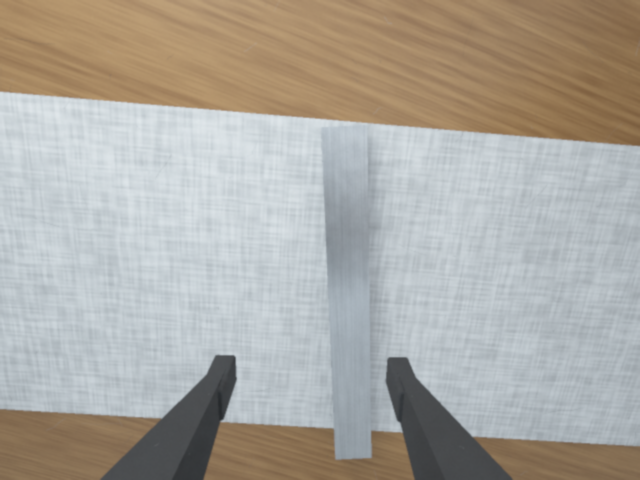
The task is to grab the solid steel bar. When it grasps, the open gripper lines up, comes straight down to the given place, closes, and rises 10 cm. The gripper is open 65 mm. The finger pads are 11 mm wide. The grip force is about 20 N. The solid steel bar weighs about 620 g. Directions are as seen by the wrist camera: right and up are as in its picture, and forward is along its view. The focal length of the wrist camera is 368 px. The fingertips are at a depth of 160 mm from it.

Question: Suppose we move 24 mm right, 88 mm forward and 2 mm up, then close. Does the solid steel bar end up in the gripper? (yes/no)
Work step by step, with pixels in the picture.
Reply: Open fingertips: [301, 319] and [397, 321]
Their height above the table: 7 mm
Way in: clear.
The fingers overlap it by 6 mm from their tips.
Width at the pads: 26 mm
Once gripped, the pads press on it head-on.
Weight: about 620 g
Center of mass: [348, 309], 9 mm horizontally from the middle of where it's gripped
The pads can hold that.
Answer: yes

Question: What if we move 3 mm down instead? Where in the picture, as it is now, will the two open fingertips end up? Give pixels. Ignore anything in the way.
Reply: [236, 375] and [386, 377]

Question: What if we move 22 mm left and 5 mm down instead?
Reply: [185, 379] and [335, 381]

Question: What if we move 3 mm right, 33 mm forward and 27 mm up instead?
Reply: [256, 294] and [380, 296]

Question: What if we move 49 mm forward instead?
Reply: [256, 337] and [370, 339]

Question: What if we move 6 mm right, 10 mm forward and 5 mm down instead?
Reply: [253, 371] and [394, 372]

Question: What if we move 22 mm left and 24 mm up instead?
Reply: [185, 312] and [335, 314]

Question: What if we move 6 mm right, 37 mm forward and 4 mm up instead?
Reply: [264, 337] and [385, 338]

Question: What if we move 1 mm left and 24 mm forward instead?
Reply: [244, 351] and [375, 353]
